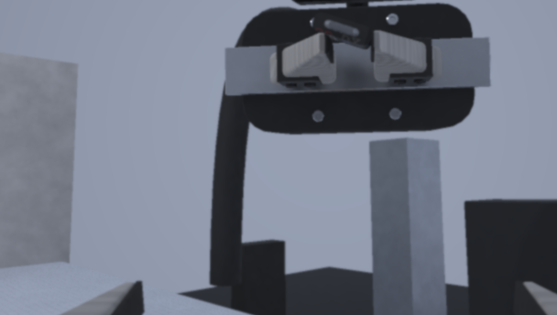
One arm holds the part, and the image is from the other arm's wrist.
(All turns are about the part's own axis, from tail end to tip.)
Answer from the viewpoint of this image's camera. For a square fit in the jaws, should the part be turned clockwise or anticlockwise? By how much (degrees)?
20° anticlockwise

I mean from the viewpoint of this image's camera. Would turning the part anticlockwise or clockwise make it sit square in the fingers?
anticlockwise

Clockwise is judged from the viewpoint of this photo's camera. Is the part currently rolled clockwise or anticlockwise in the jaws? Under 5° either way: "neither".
clockwise

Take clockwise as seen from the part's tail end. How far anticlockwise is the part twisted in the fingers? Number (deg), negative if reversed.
20
